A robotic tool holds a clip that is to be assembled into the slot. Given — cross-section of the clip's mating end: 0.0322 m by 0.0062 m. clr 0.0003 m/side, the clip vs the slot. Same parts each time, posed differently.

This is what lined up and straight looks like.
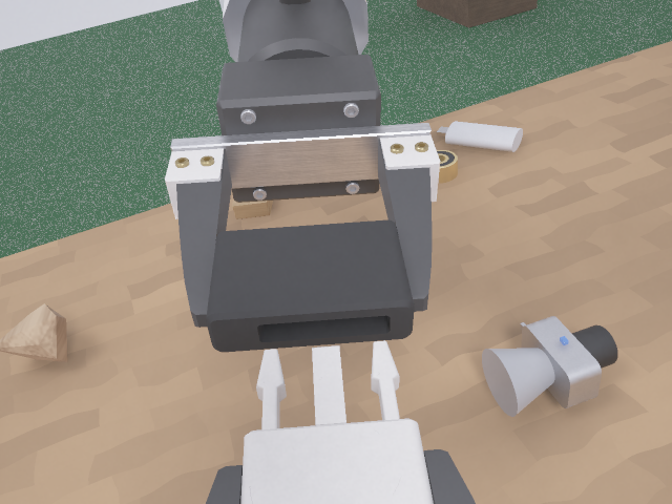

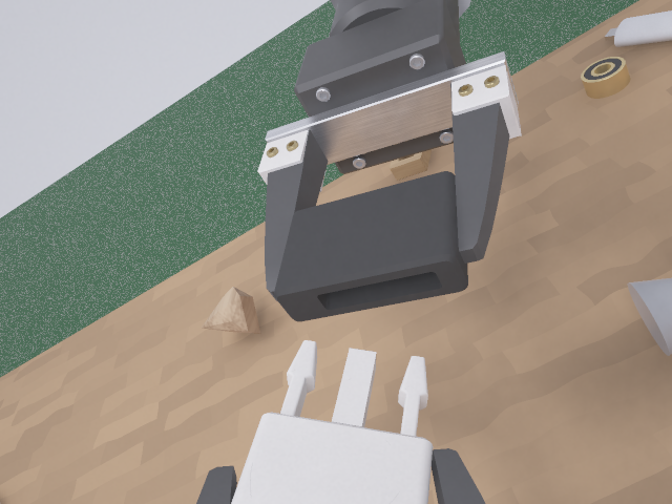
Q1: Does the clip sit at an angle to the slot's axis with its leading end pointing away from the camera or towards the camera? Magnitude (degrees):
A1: 7 deg away
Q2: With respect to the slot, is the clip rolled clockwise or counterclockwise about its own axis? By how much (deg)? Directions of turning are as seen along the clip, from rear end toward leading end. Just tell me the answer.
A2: 23 deg clockwise
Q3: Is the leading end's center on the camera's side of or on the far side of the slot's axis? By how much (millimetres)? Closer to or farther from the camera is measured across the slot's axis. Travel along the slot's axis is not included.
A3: 2 mm to the far side
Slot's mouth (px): [377, 291]
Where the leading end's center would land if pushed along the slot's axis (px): [369, 295]

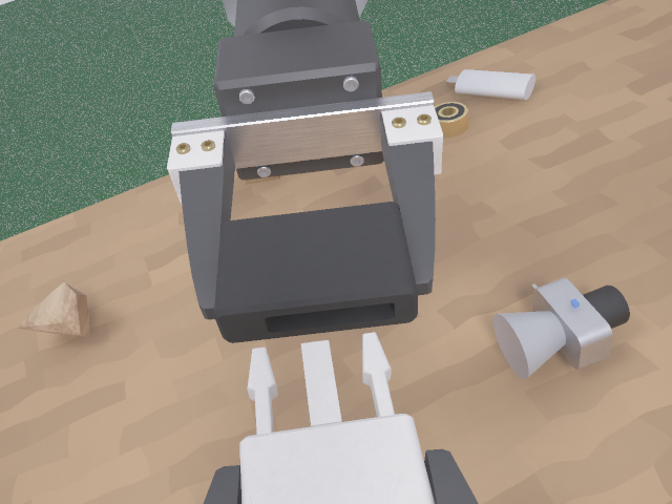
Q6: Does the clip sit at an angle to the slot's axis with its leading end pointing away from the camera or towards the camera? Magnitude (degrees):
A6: 0 deg
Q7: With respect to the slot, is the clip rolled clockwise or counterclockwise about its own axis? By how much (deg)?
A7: 4 deg clockwise
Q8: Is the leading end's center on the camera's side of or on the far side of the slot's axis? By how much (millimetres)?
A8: 4 mm to the camera's side
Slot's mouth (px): [330, 318]
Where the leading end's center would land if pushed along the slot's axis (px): [312, 310]

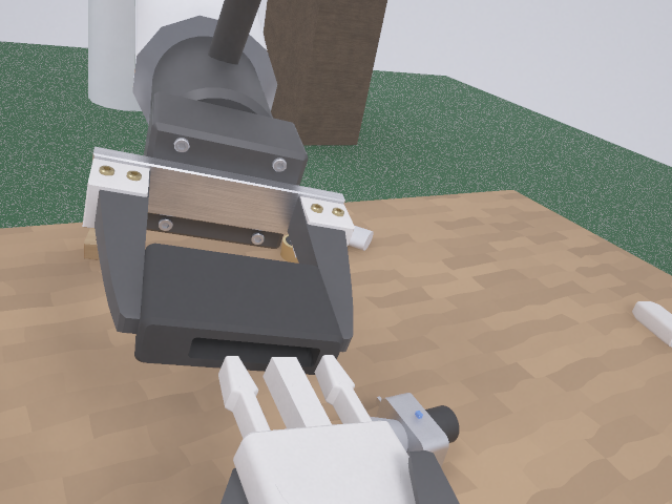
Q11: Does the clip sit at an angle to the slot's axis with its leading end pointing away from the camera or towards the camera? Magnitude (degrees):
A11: 5 deg towards
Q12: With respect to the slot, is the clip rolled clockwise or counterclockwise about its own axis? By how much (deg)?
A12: 6 deg clockwise
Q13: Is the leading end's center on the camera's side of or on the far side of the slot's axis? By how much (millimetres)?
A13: 3 mm to the camera's side
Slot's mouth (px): [256, 353]
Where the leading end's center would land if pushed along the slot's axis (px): [273, 339]
